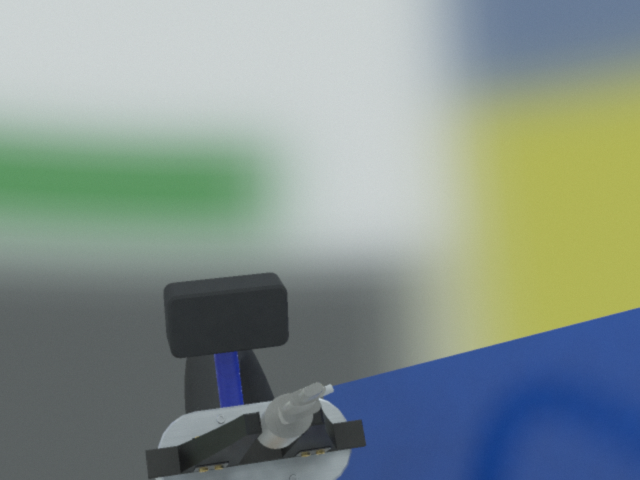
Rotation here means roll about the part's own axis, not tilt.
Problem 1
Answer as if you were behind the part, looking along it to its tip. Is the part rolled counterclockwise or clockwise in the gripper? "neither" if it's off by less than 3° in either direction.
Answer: clockwise
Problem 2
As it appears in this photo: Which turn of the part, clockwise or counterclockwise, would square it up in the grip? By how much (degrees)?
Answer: clockwise, 15°
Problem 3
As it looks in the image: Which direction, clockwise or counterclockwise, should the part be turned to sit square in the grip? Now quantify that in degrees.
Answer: clockwise, 15°
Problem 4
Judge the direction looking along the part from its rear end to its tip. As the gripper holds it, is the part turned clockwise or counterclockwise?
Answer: clockwise
